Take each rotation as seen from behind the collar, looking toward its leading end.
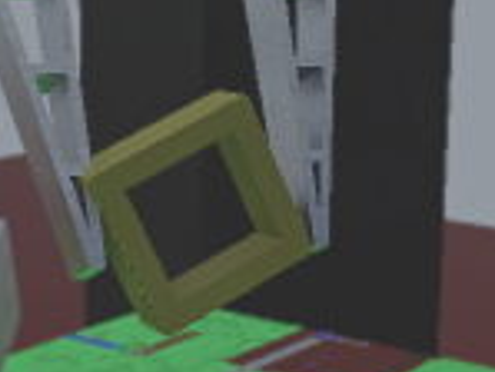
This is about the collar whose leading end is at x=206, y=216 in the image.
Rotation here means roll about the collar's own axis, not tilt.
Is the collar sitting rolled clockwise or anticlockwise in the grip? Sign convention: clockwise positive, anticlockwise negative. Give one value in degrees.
24.3

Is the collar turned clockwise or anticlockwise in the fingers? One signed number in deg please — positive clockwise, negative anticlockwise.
24.3
